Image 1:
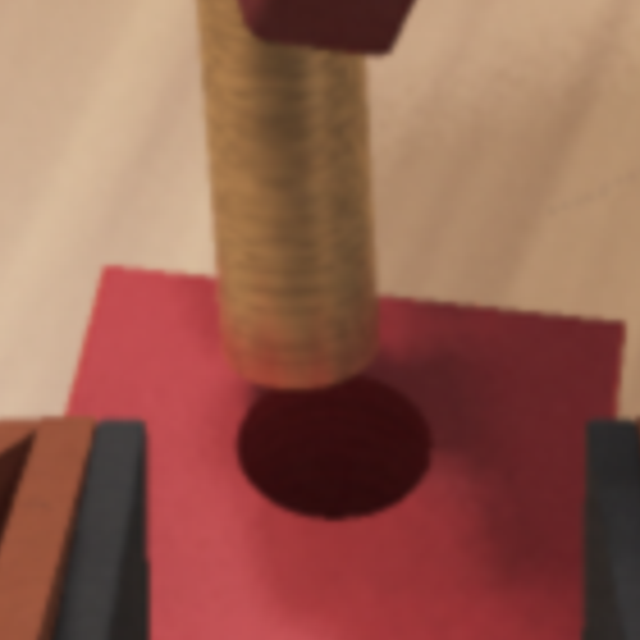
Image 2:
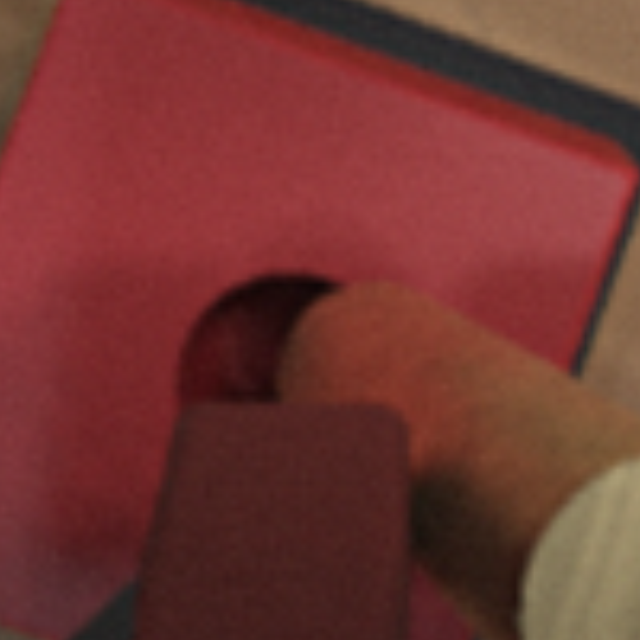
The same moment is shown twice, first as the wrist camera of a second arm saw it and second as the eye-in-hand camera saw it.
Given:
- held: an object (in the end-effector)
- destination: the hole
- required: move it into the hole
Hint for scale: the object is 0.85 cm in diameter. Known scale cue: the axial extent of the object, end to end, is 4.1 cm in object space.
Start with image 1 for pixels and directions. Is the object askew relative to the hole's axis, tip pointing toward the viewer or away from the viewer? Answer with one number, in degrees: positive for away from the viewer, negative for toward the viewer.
-14

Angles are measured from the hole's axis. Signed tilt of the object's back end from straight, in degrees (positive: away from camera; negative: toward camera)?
+14°

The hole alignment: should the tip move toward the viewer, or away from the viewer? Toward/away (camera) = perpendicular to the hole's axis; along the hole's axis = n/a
toward

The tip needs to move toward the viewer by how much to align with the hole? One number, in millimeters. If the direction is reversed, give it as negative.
3.7

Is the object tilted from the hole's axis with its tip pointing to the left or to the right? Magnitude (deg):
right, 4°

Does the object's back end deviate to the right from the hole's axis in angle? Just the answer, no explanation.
no

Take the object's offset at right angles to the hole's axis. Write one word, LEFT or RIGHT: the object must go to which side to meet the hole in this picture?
RIGHT

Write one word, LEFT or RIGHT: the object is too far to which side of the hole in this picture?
LEFT
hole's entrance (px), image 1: (334, 445)
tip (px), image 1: (301, 344)
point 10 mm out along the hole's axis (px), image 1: (337, 315)
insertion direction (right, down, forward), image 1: [-0.02, 0.71, 0.70]
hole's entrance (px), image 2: (289, 386)
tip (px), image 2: (373, 378)
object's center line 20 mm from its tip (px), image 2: (485, 465)
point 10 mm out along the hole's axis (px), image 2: (268, 428)
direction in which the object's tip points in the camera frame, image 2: [-0.25, 0.07, 0.97]
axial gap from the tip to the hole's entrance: 3.8 mm
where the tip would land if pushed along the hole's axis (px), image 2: (377, 364)
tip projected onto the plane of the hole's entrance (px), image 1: (300, 392)
